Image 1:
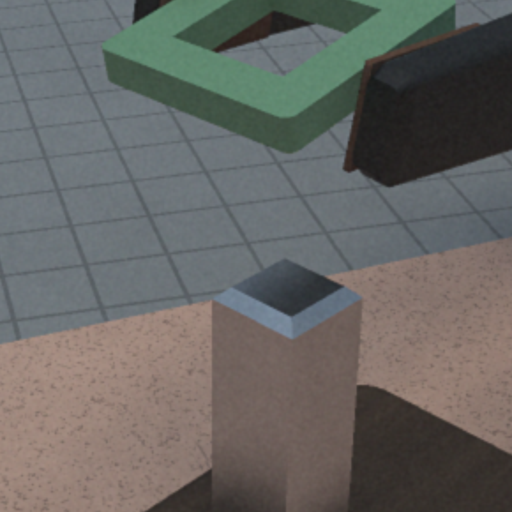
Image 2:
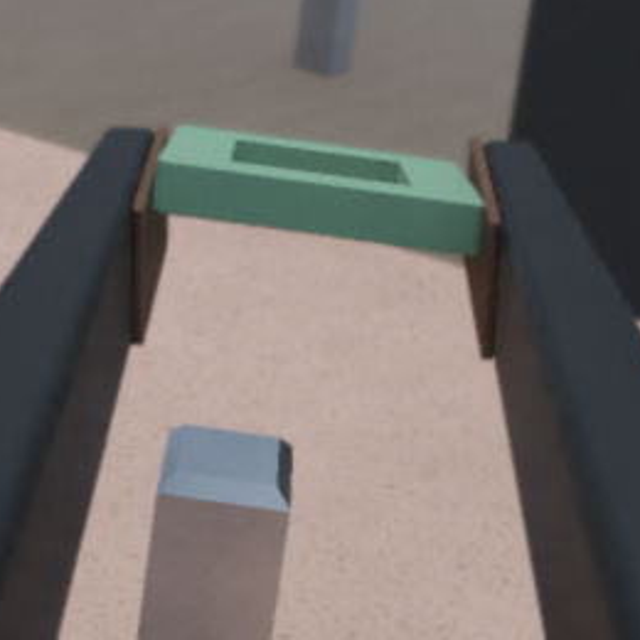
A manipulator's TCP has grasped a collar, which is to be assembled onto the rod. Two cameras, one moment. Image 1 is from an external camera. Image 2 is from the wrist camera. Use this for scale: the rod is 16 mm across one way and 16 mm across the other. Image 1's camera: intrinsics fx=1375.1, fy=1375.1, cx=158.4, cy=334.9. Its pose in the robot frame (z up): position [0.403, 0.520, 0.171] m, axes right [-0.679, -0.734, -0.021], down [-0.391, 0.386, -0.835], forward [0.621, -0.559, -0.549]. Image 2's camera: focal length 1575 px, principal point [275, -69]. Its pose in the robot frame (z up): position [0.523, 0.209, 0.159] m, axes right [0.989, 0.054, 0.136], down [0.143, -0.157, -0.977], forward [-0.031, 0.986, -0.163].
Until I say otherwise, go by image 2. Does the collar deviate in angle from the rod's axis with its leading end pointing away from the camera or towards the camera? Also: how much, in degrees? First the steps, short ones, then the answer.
If it were straight, the collar would be seen about 71° from end-on
It's seen about 81° from end-on
Its tail end leans 81 - 71 = 10° away from the camera, so its leading end points towards the camera
=> 10° towards

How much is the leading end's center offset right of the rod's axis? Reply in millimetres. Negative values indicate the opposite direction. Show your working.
Leading end at [312, 208], rod at [229, 453]
Gap along the axis ≈ 33.5 mm
Pushed straight on, it lands at [273, 472]
Its miss has a component of 46.5 px right
Scale that way ≈ 8.24 px/mm
Offset = 46.5 / 8.24 = 5.6 mm
=> 5.6

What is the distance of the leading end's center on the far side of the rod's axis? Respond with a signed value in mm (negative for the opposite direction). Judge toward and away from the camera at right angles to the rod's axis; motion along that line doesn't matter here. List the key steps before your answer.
Image 2: leading end at [312, 208], rod at [229, 453]
Image 1: leading end at [279, 58], rod at [287, 286]
Let g be the gap along the axis, d the offset away from image 2's camera, and s the offset to the right in image 2
s ≈ 5.6 mm
In image 2 it looks 28.3 mm out along the axis: 0.88 g + 0.47 d - 0.01 s = 28.3
In image 1 it looks 31.7 mm out along the axis: 0.85 g - 0.39 d + 0.35 s = 31.7
Solving: g = 33.7 mm, d = -2.8 mm
=> -2.8
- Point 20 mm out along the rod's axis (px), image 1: [292, 165]
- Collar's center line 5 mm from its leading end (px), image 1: [276, 26]
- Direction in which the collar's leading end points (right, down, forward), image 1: [0.14, 0.75, 0.64]
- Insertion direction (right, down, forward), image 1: [0.02, 0.84, 0.55]
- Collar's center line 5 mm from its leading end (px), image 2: [318, 166]
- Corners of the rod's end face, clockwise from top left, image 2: [185, 423], [279, 437], [276, 485], [176, 471]
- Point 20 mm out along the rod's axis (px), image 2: [251, 300]
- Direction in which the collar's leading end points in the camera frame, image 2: [-0.14, 0.99, -0.01]
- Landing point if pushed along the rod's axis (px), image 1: [273, 266]

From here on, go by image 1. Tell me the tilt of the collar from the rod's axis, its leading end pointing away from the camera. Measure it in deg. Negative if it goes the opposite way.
8

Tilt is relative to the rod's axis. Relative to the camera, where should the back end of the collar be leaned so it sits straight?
Away from the camera

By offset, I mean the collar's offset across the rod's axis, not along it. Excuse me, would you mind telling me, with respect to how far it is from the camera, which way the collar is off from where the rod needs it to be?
Too far from the camera

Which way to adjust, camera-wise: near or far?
Near.
